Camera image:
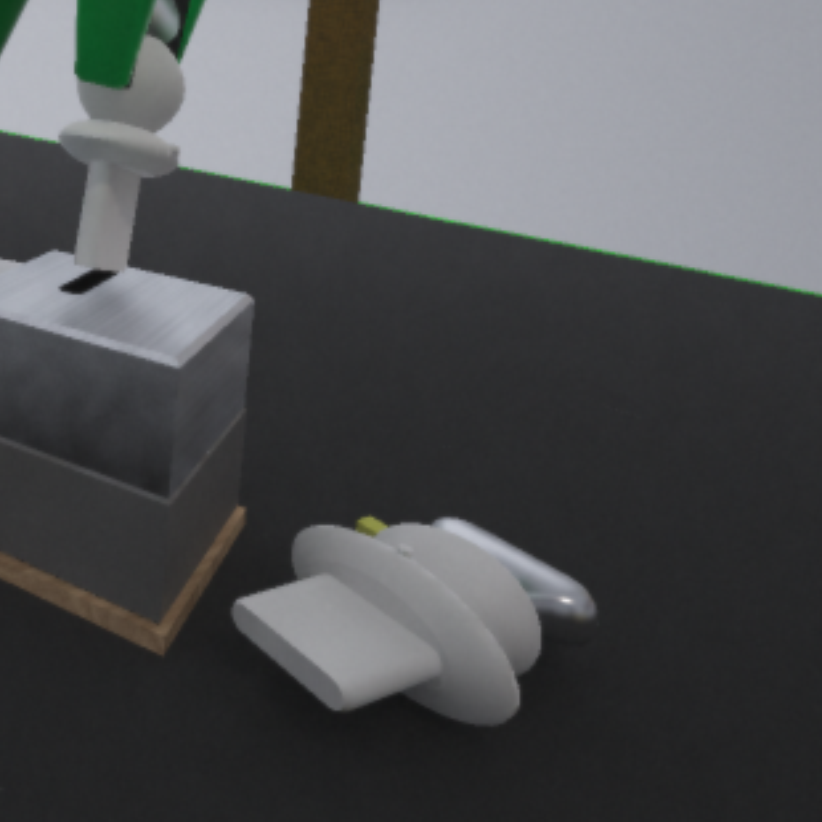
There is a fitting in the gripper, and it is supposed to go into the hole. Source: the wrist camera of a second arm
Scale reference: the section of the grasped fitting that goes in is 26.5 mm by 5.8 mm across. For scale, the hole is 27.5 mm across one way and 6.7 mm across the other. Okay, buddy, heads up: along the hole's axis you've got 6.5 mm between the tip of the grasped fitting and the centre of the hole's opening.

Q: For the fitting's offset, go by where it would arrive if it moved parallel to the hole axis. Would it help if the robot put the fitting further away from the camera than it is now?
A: Yes

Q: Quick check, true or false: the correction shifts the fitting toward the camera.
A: False

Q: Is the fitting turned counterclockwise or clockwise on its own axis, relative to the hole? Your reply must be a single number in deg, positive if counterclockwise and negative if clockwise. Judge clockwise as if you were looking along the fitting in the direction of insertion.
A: 3

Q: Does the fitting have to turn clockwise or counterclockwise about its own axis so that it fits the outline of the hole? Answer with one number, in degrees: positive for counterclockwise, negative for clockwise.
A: -3

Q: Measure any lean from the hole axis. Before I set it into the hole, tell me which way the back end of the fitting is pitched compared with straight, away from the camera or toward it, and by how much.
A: Away from the camera by 14°

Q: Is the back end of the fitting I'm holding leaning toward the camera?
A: No.

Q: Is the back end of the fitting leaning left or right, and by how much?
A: Right, 5°

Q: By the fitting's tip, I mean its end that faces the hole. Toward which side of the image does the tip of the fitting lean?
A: Left

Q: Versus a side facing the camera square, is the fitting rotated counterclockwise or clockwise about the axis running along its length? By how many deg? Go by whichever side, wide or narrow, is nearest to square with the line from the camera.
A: 18 degrees clockwise

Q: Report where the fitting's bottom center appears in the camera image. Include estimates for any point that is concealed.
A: (100, 268)

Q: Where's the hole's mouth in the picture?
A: (89, 280)

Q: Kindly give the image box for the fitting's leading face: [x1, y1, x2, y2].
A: [71, 264, 126, 272]

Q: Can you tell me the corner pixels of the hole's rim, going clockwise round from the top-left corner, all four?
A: (54, 289), (98, 265), (122, 271), (79, 296)

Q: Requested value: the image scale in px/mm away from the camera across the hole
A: 1.2

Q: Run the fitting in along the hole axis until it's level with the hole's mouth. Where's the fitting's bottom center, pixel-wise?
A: (98, 294)

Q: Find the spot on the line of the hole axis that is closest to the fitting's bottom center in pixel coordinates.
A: (91, 255)
